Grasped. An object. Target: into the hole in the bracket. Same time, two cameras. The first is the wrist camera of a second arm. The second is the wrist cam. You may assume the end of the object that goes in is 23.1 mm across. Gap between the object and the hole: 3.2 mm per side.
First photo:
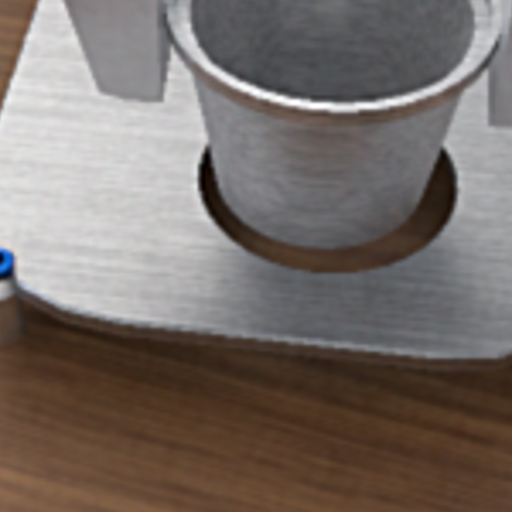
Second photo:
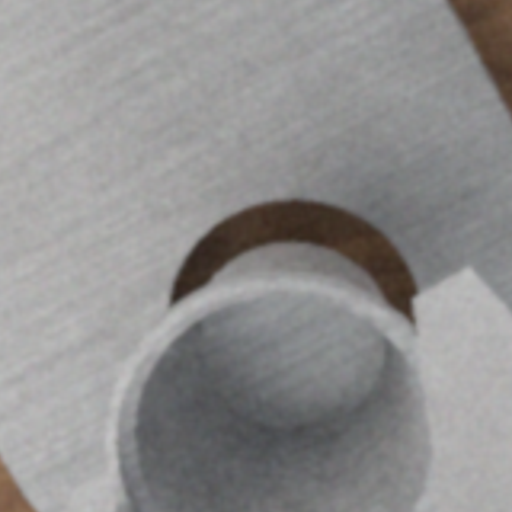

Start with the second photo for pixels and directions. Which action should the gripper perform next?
It's lined up and straight, so guide it straight in.
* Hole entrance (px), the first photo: (327, 178)
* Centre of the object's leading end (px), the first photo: (320, 174)
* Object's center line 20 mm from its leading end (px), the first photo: (330, 34)
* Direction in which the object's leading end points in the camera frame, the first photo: [-0.01, 0.70, 0.71]
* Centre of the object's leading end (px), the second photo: (293, 338)
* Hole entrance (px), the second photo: (294, 321)
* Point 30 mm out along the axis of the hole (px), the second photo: (282, 456)
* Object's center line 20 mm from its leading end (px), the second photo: (285, 424)
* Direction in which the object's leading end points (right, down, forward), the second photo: [0.04, -0.15, 0.99]
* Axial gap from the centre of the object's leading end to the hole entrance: 1.6 mm
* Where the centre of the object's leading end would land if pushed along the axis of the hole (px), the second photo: (293, 332)
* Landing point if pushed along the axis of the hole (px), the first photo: (319, 184)
